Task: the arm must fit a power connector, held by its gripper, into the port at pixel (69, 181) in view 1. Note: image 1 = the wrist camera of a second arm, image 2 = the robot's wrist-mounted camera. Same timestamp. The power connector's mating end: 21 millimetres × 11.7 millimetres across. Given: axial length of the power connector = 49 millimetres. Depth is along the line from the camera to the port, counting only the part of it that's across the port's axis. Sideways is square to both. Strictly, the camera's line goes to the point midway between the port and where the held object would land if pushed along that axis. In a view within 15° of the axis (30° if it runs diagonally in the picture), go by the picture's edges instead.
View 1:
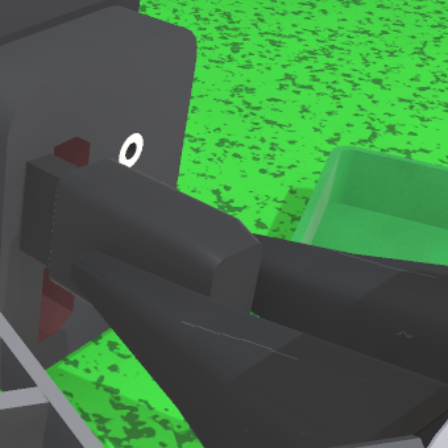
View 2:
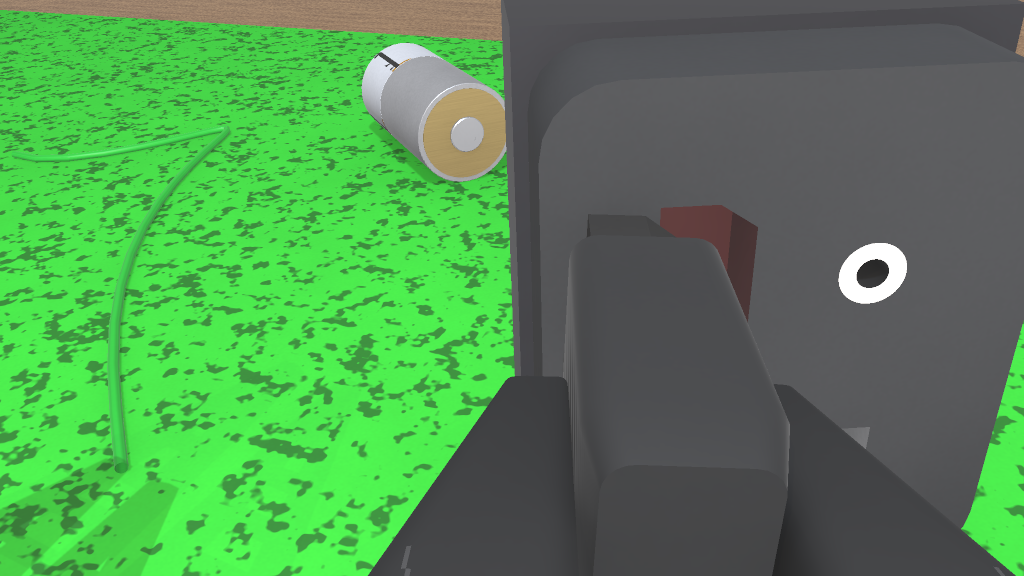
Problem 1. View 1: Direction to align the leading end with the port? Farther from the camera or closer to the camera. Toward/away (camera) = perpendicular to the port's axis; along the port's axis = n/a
farther
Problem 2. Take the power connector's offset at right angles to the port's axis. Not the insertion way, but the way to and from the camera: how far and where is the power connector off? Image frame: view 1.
8.0 mm too close to the camera
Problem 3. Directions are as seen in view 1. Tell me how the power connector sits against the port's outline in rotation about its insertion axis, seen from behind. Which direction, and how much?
Clockwise, 3 degrees
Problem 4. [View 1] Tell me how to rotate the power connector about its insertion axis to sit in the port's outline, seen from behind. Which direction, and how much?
Counterclockwise, 3 degrees
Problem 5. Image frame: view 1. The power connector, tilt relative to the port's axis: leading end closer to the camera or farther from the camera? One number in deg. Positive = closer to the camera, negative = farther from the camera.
-5
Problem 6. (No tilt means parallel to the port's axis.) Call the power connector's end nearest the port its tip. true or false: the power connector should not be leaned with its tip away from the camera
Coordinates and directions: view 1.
true
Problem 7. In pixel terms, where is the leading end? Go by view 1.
(42, 198)
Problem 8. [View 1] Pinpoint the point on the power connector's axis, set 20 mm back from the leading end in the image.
(111, 236)
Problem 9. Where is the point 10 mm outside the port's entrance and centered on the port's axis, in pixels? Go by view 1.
(104, 199)
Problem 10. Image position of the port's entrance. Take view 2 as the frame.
(704, 282)
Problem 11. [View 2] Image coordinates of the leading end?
(629, 291)
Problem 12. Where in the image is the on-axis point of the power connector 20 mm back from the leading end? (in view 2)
(644, 375)
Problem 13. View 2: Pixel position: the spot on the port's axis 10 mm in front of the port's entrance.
(724, 322)
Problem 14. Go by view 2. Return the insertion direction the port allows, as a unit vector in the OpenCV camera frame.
[-0.05, -0.48, 0.88]
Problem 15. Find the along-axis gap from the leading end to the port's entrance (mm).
1.0
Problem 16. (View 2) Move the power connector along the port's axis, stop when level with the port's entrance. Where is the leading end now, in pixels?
(627, 287)
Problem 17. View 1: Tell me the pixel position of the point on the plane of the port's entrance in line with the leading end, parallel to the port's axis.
(38, 197)
